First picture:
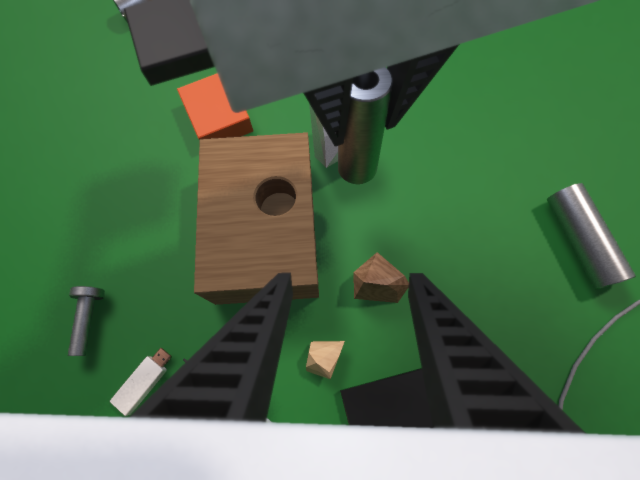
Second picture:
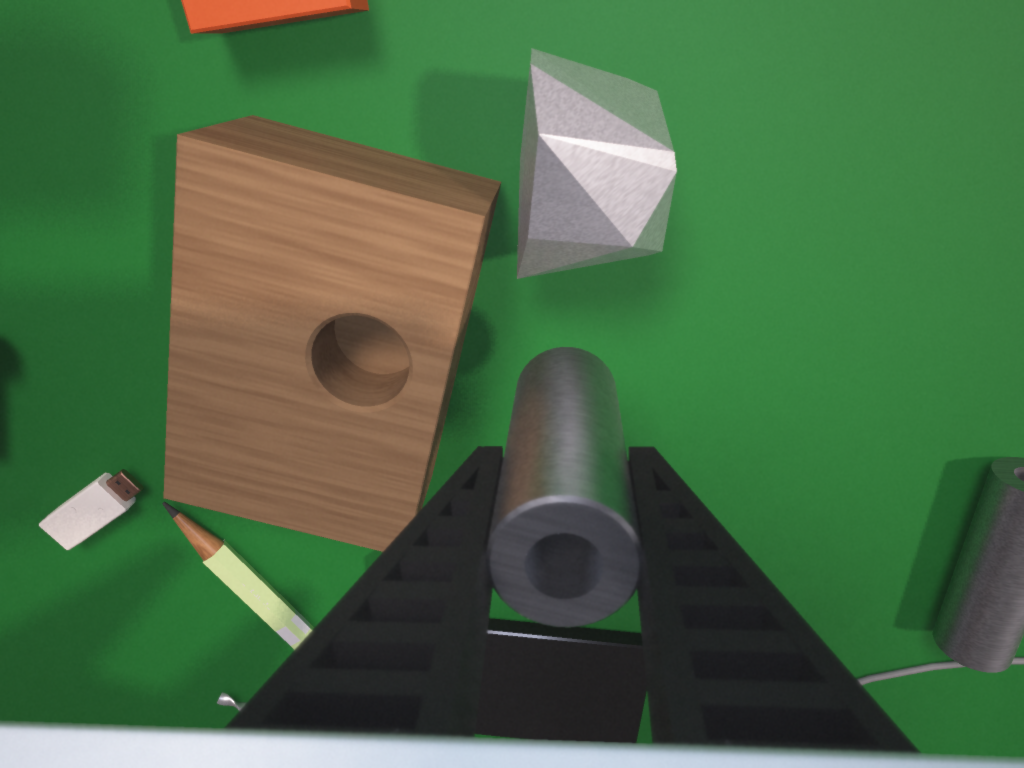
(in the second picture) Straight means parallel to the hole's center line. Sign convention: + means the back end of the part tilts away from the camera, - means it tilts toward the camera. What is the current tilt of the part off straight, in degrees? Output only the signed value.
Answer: -4
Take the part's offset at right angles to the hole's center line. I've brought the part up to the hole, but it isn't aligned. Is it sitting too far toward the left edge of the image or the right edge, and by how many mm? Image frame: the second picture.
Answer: The right edge, 41.6 mm
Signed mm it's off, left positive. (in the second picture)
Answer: -41.6 mm
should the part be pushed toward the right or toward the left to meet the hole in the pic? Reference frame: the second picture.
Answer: toward the left
